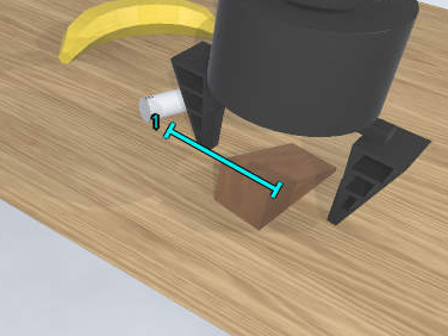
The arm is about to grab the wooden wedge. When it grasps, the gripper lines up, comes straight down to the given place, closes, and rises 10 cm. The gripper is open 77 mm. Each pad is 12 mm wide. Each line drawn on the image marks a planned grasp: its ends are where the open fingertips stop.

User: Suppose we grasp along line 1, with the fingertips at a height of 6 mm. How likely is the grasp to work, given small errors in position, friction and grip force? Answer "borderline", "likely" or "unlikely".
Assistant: unlikely
